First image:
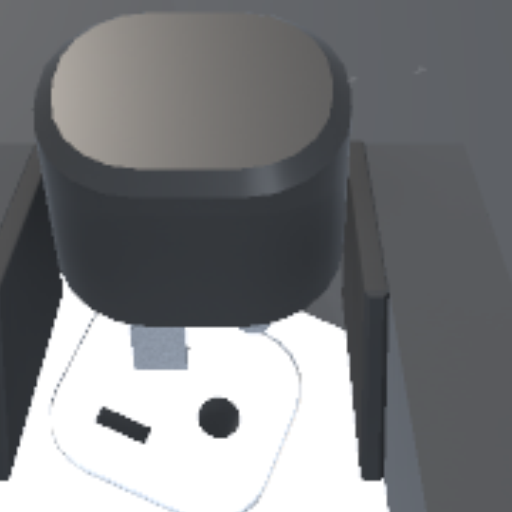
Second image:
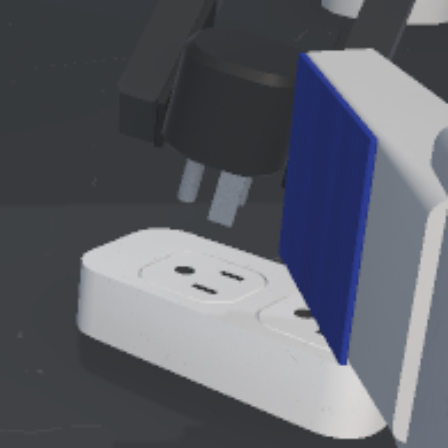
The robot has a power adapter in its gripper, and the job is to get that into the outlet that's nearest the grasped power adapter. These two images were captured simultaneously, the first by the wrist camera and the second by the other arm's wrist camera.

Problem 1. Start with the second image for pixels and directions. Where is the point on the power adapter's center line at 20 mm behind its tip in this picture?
(227, 137)

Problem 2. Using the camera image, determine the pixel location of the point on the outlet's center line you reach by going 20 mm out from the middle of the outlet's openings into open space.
(211, 206)

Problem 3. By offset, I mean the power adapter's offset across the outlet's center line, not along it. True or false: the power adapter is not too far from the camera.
True

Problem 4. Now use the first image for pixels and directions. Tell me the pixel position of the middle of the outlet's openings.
(178, 399)

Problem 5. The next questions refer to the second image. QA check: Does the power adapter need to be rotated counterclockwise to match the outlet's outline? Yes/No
No

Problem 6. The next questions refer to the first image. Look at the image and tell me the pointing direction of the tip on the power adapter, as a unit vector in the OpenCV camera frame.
[0.00, 0.68, 0.73]

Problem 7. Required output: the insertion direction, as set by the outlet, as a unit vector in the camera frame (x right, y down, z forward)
[-0.17, 0.58, 0.80]

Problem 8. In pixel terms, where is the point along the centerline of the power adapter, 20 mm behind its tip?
(200, 223)

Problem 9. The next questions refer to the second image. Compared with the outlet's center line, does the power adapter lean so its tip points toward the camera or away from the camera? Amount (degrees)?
9 deg away

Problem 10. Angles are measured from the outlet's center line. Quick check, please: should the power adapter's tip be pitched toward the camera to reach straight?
Yes

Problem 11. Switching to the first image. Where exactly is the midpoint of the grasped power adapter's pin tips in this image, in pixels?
(205, 319)

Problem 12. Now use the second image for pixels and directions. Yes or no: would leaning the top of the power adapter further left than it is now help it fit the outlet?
yes

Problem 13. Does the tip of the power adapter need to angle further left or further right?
Further right

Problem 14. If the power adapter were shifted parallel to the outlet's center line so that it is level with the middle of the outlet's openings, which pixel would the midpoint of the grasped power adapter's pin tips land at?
(198, 278)

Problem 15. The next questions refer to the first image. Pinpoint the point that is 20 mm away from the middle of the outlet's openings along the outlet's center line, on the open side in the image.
(198, 336)

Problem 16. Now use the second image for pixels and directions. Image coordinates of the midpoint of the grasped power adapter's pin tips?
(207, 206)

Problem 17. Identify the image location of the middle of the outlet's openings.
(202, 276)

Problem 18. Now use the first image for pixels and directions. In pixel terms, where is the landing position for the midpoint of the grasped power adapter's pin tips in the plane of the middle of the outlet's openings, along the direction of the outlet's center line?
(185, 386)
